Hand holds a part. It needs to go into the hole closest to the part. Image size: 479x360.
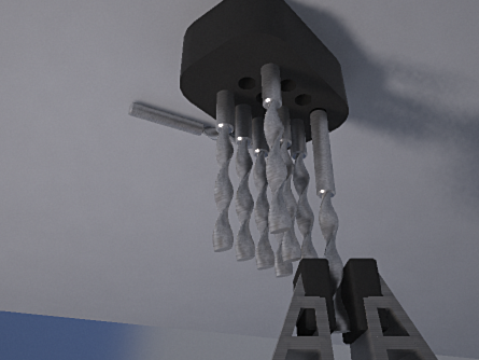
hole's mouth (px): (317, 113)
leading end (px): (318, 114)
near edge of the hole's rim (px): (317, 107)
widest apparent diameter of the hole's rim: 17 px
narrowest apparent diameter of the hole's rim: 10 px
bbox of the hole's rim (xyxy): [309, 107, 326, 118]
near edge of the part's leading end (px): (317, 109)
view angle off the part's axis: 51.1 deg
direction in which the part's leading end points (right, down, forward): [0.03, -0.82, 0.58]
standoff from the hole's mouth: 1 mm
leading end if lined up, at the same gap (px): (318, 115)
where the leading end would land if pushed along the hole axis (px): (317, 111)
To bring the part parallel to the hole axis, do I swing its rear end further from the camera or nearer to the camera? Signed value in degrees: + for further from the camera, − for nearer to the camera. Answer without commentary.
+1.0
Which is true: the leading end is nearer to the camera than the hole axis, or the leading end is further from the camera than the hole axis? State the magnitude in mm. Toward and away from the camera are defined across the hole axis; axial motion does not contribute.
nearer, 1 mm
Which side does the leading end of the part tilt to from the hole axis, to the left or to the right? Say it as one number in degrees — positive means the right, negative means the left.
+1.7
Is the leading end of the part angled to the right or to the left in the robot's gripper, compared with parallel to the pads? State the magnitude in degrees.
right, 1.9 deg
